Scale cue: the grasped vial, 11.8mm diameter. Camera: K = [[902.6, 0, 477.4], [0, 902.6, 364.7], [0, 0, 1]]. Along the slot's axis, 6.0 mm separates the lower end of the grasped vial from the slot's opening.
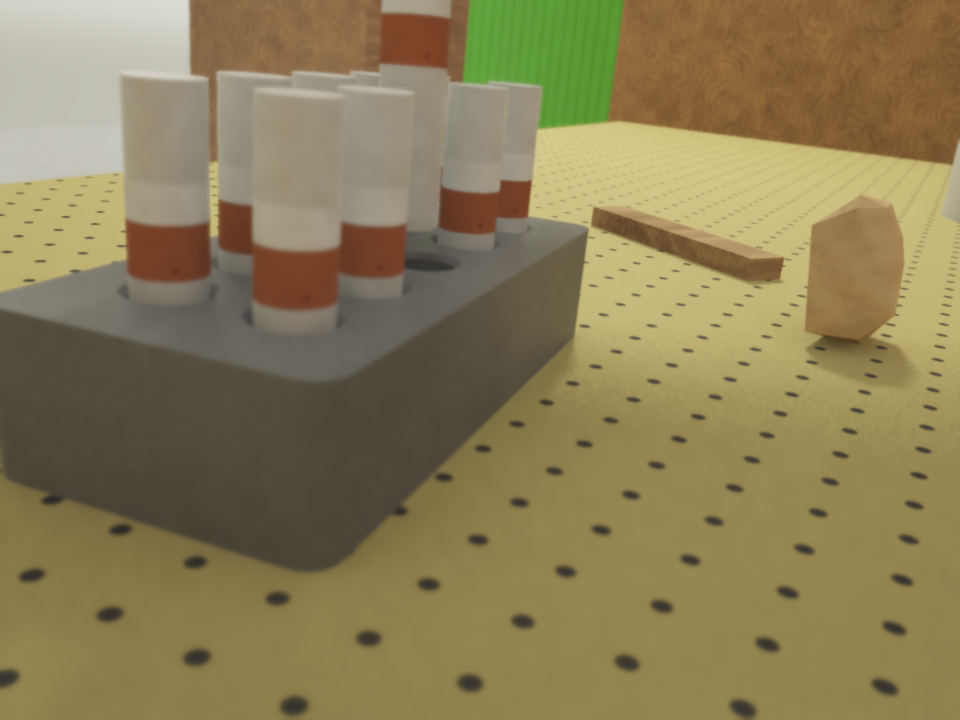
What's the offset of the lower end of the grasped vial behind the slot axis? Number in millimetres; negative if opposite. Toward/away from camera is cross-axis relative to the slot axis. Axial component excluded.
+1.1

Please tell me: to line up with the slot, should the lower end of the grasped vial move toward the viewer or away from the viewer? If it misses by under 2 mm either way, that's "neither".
neither

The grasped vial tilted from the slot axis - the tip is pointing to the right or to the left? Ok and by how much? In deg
right, 1°

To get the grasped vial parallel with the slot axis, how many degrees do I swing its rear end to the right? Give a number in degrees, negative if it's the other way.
+1

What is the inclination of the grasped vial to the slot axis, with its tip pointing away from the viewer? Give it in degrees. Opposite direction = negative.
-3

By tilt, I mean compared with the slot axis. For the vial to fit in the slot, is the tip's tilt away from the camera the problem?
No

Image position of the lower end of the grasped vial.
[405, 226]

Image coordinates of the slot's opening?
[421, 261]

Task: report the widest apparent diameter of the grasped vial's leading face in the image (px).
57 px

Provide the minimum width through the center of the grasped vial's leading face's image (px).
9 px

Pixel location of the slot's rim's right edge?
[455, 263]

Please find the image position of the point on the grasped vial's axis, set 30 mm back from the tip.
[413, 56]

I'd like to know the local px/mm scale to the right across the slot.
5.4

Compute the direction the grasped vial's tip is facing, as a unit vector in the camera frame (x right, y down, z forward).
[-0.07, 0.95, 0.29]

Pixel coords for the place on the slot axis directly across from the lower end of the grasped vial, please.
[424, 229]

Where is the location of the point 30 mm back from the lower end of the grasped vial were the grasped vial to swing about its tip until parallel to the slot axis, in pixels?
[416, 56]

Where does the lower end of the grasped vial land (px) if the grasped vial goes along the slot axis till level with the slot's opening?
[403, 258]
